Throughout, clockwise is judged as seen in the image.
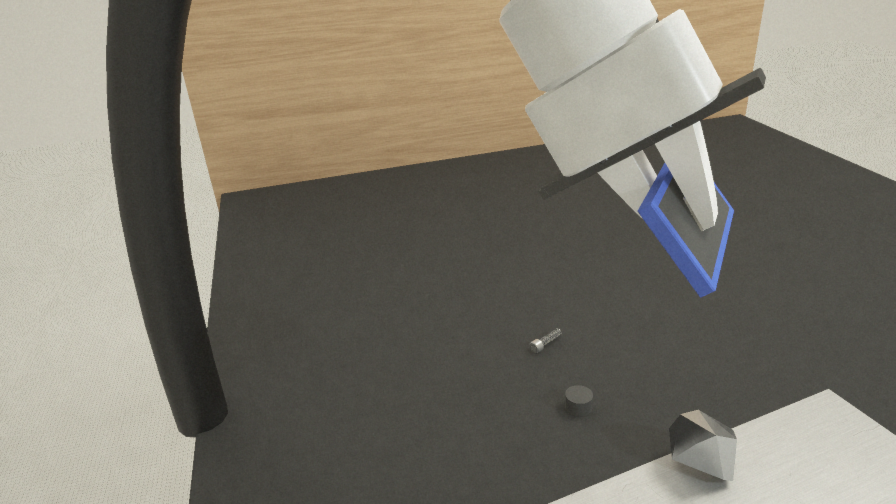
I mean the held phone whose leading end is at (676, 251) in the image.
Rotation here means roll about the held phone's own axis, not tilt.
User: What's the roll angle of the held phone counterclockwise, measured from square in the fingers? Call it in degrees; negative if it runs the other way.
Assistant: 6
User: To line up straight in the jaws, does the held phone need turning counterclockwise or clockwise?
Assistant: Clockwise
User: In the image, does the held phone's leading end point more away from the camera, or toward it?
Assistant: Toward
